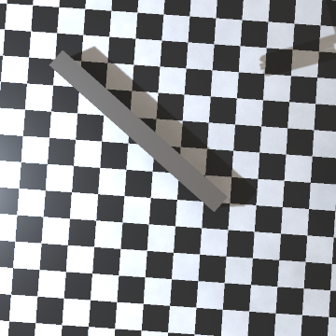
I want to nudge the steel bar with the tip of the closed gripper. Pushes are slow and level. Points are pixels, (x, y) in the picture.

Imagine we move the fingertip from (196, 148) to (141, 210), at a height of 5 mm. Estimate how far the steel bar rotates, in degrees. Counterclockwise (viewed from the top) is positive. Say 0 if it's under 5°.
-36
